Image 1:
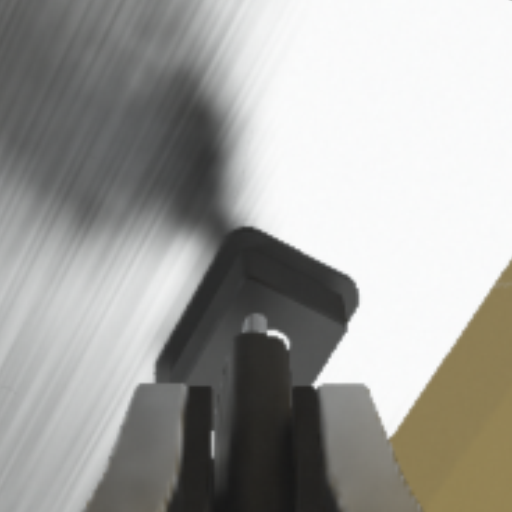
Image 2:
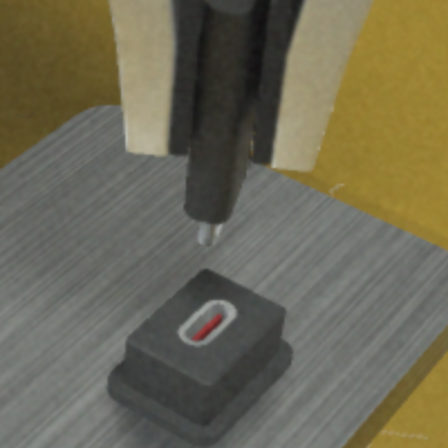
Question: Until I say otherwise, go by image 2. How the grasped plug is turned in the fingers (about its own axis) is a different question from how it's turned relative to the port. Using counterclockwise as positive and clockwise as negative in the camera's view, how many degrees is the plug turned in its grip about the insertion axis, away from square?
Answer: -10.2°
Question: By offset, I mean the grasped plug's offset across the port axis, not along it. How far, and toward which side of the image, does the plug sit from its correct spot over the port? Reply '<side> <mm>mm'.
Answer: left 1.1mm
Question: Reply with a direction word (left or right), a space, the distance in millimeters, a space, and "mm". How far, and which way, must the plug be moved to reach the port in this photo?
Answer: right 1.1 mm
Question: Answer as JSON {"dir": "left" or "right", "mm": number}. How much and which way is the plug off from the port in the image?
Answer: {"dir": "left", "mm": 1.1}
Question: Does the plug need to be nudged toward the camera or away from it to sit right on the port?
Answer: Toward it
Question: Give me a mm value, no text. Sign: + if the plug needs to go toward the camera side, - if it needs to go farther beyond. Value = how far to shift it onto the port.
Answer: 8.3
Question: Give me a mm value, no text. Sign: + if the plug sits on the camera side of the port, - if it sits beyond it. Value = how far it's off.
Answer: -8.3
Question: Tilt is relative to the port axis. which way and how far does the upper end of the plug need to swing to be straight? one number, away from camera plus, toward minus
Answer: +8.8°
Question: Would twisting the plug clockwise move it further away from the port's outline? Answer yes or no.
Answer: No
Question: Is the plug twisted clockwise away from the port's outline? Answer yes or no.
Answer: No
